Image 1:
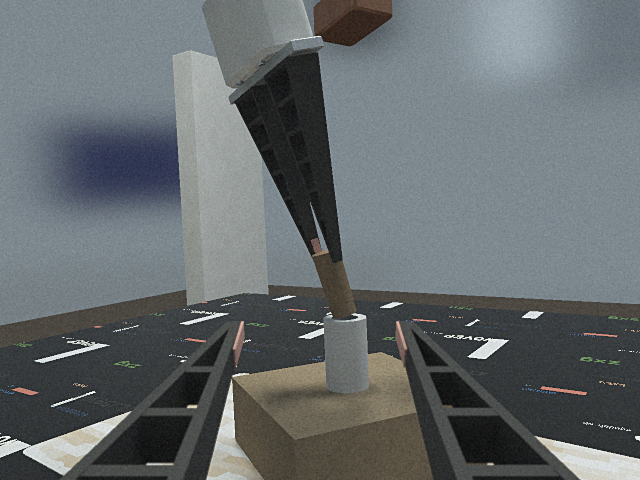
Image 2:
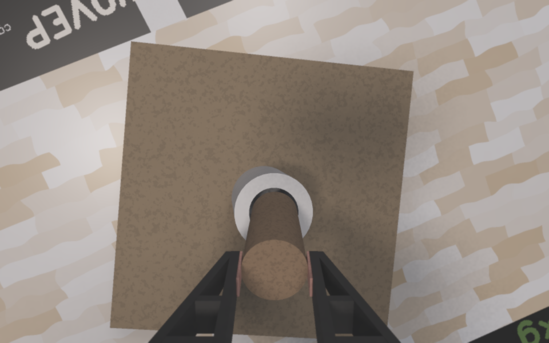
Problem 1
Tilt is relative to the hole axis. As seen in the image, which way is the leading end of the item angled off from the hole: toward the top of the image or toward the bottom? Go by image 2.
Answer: top
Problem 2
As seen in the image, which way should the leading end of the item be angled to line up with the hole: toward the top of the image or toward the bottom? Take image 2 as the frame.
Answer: bottom
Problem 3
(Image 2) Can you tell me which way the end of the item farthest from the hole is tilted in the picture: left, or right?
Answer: Left
